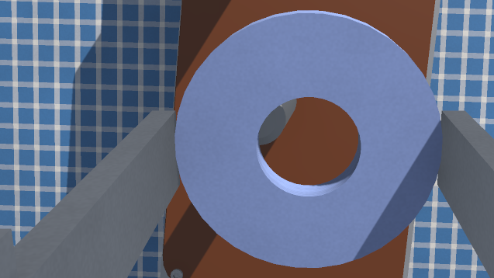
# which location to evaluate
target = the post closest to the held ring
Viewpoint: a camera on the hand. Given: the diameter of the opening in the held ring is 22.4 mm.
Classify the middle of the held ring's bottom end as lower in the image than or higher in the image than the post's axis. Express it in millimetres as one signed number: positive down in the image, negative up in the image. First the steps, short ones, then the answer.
Leading end at x=308, y=138, post at x=257, y=119
Gap along the axis ≈ 5.4 mm
Pushed straight on, it lands at x=309, y=135
Its miss has a component of 15.5 px down in the image
Scale that way ≈ 4.25 px/mm
Offset = 15.5 / 4.25 = 3.6 mm
Answer: +3.6
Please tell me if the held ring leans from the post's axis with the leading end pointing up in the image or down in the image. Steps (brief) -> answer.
Leading end at x=308, y=138
10 mm back along its center line: x=308, y=153
If it were straight, that would be at x=307, y=146
The difference has a component of 7.7 px down in the image
At about 4.78 px/mm, that's 7.7 / 4.78 = 1.6 mm
Its rear end leans asin(1.6 / 10) = 9° that way, so its leading end points up in the image
Answer: up
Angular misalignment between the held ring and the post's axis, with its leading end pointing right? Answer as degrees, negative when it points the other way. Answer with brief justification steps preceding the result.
Leading end at x=308, y=138
10 mm back along its center line: x=308, y=153
If it were straight, that would be at x=307, y=146
The difference has a component of 1.6 px right
At about 4.82 px/mm, that's 1.6 / 4.82 = 0.3 mm
Its rear end leans asin(0.3 / 10) = 2° that way, so its leading end points left
Answer: -2
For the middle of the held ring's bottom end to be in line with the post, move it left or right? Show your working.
Leading end at x=308, y=138, post at x=257, y=119
Gap along the axis ≈ 5.4 mm
Pushed straight on, it lands at x=309, y=135
Its miss has a component of 51.7 px right
Scale that way ≈ 4.27 px/mm
Offset = 51.7 / 4.27 = 12.1 mm
Answer: left
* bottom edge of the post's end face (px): x=257, y=138
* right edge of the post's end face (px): x=276, y=119
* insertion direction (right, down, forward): [0.03, -0.09, 1.00]
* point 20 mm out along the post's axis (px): x=245, y=131
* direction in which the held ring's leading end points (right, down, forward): [0.00, -0.25, 0.97]
